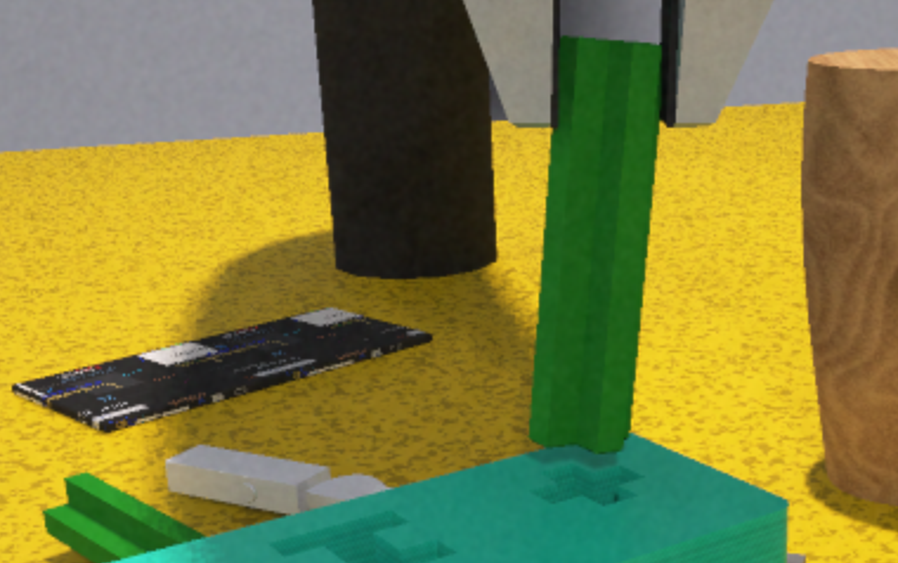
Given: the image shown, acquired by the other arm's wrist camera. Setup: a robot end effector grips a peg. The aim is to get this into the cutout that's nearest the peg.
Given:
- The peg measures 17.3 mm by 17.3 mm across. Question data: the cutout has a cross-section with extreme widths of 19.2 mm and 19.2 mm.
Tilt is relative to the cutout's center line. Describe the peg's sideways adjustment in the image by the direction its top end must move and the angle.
Left, 6°
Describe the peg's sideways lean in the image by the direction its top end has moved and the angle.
Right, 6°
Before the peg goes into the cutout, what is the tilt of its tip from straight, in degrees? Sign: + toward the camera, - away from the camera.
+5°
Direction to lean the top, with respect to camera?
Toward the camera.
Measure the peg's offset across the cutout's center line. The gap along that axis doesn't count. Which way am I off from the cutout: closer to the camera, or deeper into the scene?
Deeper into the scene.
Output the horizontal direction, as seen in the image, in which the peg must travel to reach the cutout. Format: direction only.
right
